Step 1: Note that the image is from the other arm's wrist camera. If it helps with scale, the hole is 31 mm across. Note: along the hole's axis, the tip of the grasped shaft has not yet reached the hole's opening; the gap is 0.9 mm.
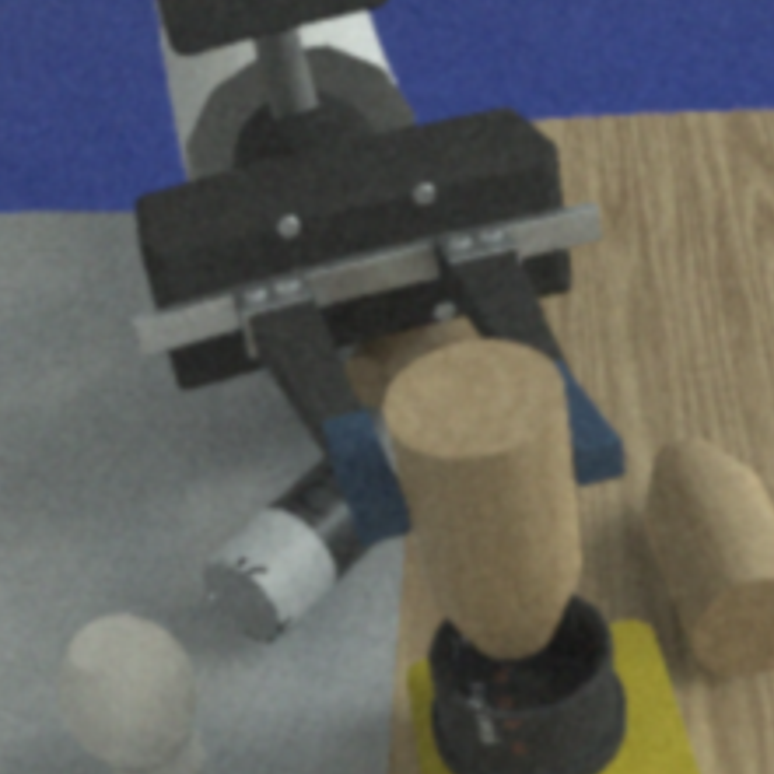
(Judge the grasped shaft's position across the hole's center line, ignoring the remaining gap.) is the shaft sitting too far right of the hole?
no
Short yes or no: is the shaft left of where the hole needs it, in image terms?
Yes
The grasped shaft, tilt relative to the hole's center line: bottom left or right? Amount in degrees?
right, 1.3°
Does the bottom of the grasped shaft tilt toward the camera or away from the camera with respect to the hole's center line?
away
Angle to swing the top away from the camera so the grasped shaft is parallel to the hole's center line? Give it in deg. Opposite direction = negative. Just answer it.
+5.0
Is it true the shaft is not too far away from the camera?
No
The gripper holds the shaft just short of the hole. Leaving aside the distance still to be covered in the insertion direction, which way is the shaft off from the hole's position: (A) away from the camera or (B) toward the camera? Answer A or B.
A
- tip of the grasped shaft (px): [511, 626]
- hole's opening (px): [520, 647]
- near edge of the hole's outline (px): [527, 704]
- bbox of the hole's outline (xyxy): [443, 593, 597, 704]
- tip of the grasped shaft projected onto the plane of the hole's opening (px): [512, 629]
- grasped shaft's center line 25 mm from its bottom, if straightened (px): [499, 533]
